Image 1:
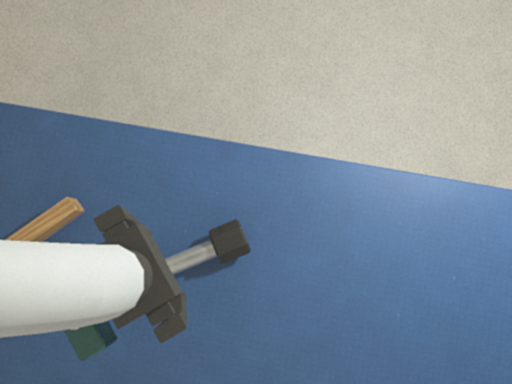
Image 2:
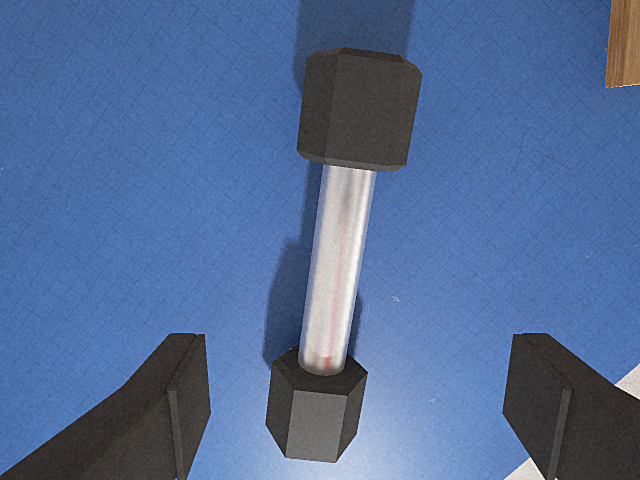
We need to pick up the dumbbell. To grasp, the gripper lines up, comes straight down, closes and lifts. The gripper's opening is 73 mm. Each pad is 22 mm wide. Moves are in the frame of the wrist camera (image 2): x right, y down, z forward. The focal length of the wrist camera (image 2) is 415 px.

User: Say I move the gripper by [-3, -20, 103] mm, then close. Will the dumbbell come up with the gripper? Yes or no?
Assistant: Yes

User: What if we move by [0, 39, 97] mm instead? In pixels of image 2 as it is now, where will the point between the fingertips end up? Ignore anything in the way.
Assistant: [340, 389]

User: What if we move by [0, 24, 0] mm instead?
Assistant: [357, 471]

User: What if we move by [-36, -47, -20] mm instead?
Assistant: [182, 168]

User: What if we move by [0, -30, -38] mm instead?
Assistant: [380, 256]
